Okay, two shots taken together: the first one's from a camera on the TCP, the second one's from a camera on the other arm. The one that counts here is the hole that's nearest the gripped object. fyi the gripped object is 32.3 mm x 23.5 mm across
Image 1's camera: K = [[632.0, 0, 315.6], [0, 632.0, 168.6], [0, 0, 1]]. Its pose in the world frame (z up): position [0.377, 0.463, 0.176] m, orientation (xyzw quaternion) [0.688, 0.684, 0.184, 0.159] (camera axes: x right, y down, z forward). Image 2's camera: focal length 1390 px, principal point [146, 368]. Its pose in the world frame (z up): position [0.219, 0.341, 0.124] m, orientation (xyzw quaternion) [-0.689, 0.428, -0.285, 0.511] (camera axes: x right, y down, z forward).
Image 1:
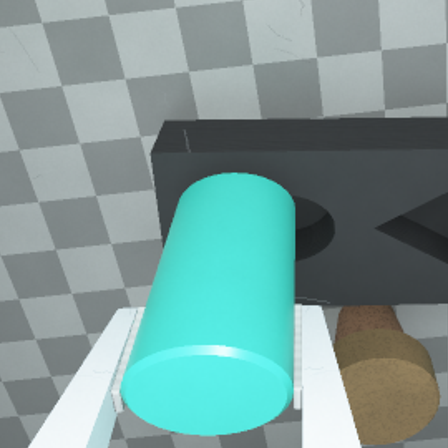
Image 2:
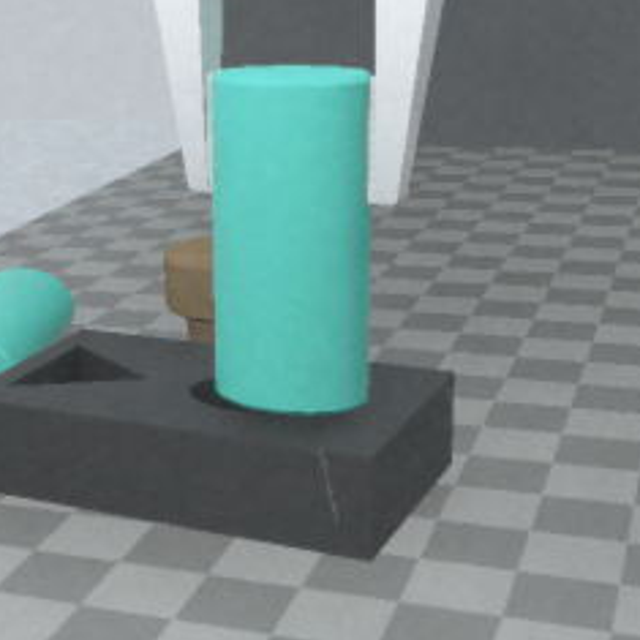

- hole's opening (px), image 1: [279, 229]
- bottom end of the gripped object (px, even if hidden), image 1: [237, 207]
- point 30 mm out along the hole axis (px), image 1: [277, 296]
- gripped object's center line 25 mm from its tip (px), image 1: [228, 262]
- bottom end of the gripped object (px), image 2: [291, 396]
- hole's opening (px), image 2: [260, 393]
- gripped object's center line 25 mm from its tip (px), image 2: [291, 278]
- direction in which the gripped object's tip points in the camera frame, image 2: [0.03, 0.95, 0.31]
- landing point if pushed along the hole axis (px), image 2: [291, 415]
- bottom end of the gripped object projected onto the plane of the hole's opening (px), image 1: [238, 200]
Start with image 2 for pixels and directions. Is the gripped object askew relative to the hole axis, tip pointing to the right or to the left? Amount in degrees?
1° left
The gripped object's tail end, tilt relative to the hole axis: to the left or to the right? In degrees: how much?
1° right
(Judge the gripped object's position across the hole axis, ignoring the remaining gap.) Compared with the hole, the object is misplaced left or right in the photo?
Right
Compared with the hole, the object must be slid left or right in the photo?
Left
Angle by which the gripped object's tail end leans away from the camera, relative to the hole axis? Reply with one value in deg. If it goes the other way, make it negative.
0
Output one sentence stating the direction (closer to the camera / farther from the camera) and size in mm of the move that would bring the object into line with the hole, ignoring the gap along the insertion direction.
Move it 14 mm farther from the camera.
